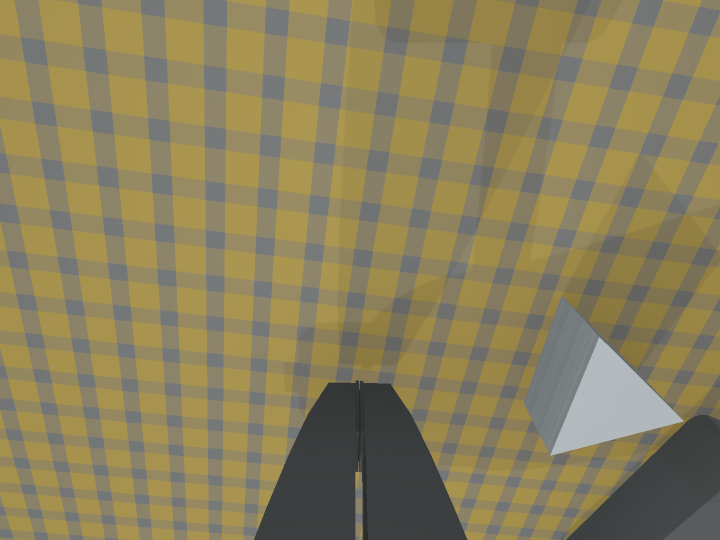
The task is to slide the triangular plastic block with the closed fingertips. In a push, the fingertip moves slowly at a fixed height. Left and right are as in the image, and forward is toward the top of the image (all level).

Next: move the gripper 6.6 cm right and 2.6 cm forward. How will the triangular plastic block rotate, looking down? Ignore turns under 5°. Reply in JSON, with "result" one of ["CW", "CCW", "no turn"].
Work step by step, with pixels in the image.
The push goes from (358, 400) to (581, 330).
In the image, it goes mostly right.
The center of mass is at (590, 381). Projected to the push's height, it's at (586, 375).
The push's line passes above the center of mass.
Pushing right, above the center of mass, turns it clockwise.
Answer: {"result": "CW"}

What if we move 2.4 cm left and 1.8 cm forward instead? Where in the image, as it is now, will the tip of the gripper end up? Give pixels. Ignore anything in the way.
(279, 354)
